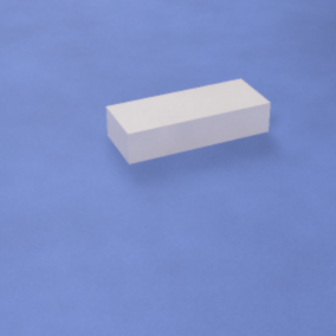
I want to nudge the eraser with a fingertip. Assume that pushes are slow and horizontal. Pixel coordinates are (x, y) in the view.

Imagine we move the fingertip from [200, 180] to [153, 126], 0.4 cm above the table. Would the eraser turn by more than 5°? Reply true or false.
true
